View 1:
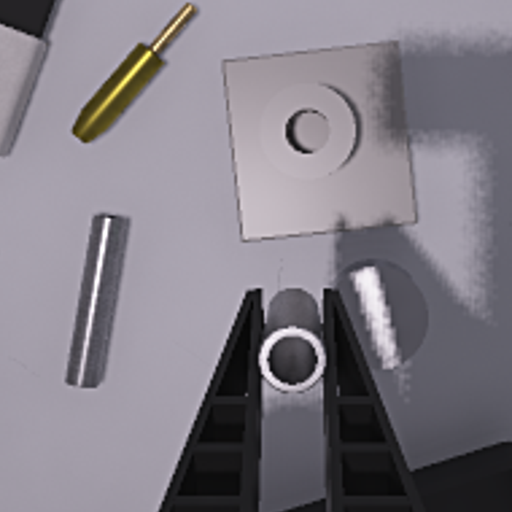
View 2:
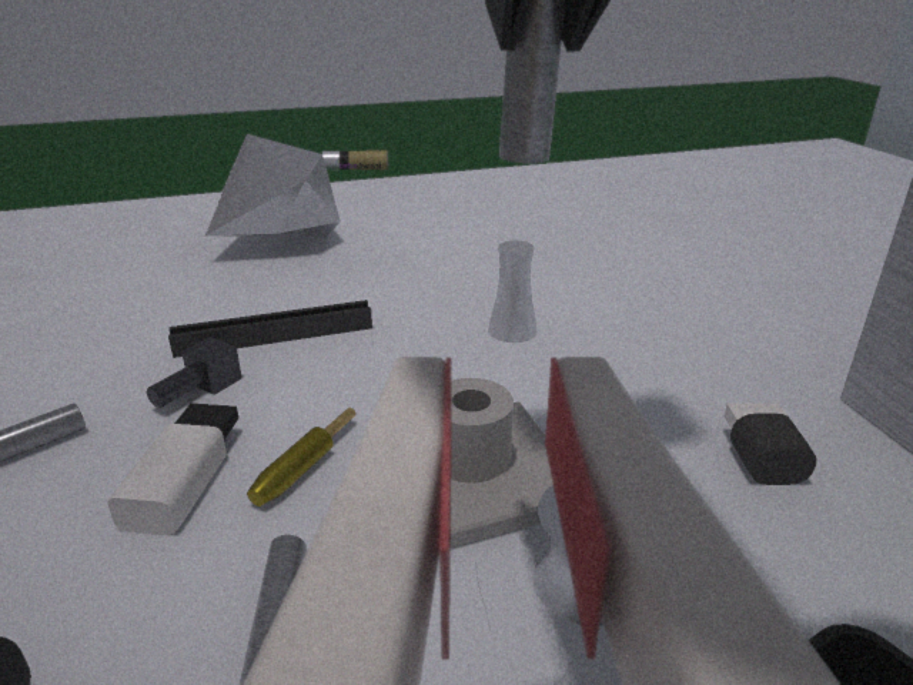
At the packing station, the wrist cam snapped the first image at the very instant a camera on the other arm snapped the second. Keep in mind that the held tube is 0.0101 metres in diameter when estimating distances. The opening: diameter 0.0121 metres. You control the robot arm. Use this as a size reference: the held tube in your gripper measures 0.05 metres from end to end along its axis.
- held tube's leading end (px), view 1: (293, 313)
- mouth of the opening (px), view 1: (307, 131)
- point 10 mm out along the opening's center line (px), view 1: (306, 129)
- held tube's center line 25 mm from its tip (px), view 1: (292, 333)
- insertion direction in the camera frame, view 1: [0.04, -0.02, 1.00]
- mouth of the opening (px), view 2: (471, 400)
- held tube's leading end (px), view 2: (524, 156)
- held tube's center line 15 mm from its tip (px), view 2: (531, 77)
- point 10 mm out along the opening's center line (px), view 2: (471, 372)
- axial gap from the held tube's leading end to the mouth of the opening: 84.0 mm
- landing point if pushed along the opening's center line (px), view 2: (509, 480)
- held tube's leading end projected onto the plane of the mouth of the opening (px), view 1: (307, 271)
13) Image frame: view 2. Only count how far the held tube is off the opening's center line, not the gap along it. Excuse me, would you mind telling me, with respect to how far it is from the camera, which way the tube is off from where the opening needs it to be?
Too near the camera
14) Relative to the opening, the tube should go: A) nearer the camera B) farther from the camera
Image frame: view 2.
B
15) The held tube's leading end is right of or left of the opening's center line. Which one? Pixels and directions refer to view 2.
right
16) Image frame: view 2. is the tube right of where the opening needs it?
yes
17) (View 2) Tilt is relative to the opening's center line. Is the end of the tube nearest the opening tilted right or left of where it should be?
left
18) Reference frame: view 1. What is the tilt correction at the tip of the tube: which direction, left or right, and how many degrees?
Right, 3°
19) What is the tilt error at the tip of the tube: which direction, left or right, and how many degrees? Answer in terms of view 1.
Left, 3°
